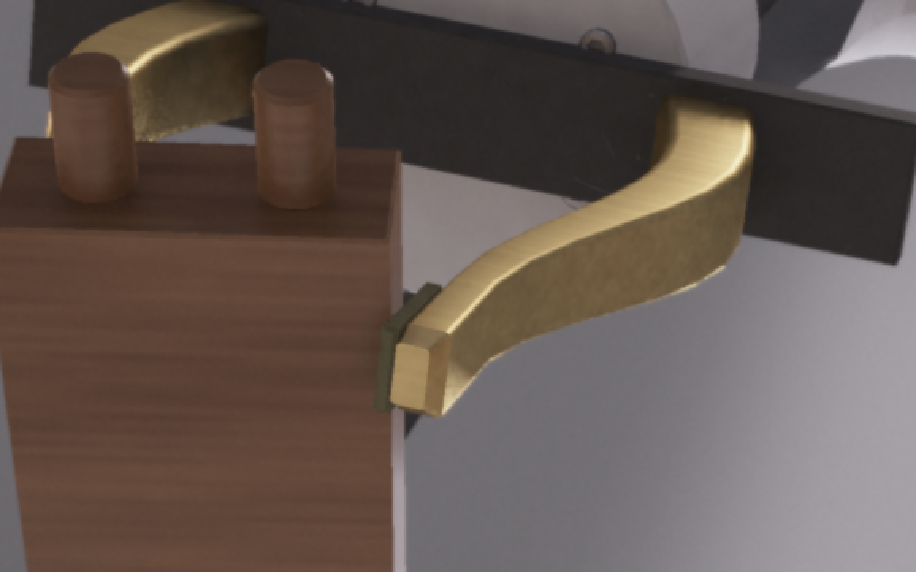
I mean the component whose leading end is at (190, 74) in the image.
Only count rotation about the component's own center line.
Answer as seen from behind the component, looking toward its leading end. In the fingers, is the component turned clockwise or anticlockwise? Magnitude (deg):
16° clockwise
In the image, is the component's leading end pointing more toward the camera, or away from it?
Toward
